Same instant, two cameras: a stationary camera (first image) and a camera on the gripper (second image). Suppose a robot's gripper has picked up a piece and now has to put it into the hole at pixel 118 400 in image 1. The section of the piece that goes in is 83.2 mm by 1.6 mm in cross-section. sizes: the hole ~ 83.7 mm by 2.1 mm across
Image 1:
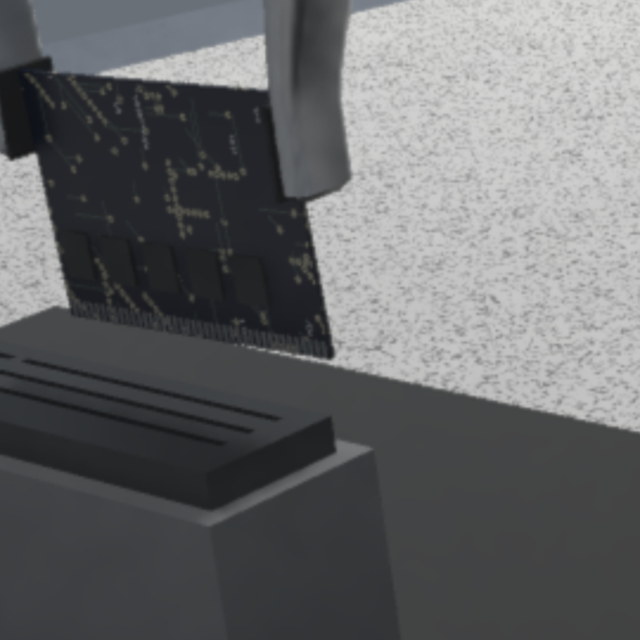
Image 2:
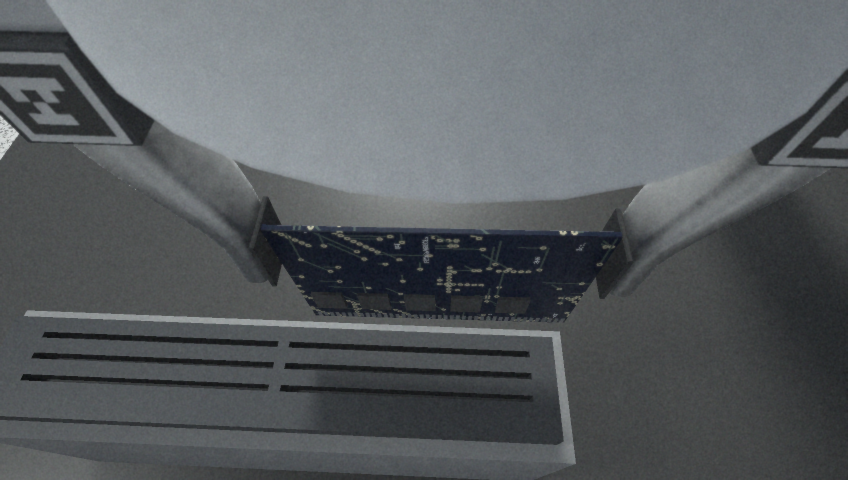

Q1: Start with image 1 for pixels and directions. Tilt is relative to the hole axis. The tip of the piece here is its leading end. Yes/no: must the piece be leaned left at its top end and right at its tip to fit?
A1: no
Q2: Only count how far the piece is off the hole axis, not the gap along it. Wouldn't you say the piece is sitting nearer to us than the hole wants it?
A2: No
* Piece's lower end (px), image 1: (197, 336)
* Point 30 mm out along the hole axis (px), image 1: (95, 264)
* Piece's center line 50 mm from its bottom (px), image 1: (150, 107)
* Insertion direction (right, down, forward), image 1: [0.11, 0.95, 0.30]
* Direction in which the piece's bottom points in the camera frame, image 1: [0.15, 0.94, 0.31]
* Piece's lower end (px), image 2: (438, 317)
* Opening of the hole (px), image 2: (407, 370)
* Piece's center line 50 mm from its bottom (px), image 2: (438, 243)
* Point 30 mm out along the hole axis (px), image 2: (404, 340)
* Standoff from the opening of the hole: 10.5 mm
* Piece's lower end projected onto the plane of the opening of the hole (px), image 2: (437, 328)
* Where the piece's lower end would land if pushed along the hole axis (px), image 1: (205, 383)
